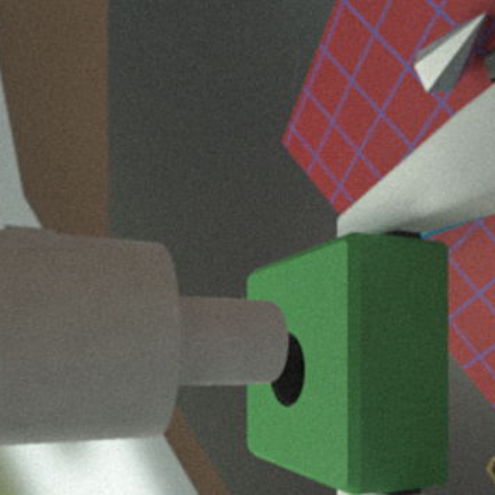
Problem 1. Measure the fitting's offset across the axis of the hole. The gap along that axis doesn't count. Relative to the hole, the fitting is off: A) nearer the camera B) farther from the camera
A
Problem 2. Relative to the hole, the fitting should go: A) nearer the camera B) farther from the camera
B
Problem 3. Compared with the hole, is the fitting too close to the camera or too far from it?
Too close
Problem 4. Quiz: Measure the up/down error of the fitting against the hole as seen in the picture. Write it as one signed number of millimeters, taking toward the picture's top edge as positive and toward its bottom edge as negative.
+5.3 mm
